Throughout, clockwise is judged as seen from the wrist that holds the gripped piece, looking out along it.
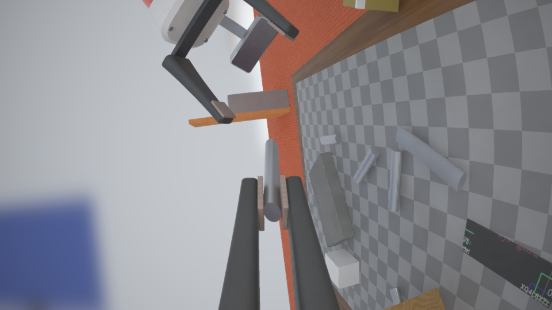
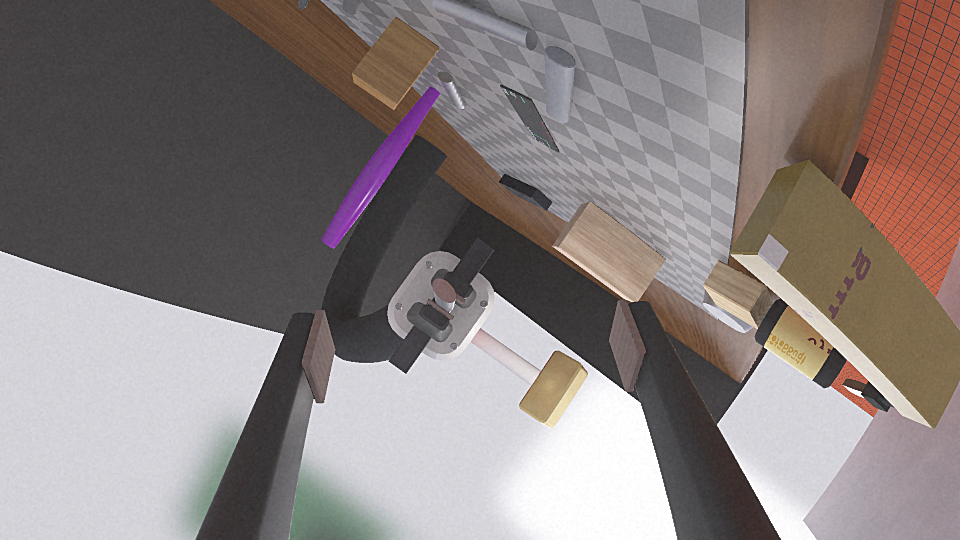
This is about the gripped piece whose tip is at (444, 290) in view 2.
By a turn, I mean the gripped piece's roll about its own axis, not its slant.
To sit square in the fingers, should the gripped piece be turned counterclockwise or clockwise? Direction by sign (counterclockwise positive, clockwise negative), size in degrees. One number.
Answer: -12
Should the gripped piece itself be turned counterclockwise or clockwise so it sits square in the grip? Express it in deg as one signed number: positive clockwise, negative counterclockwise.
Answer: 12
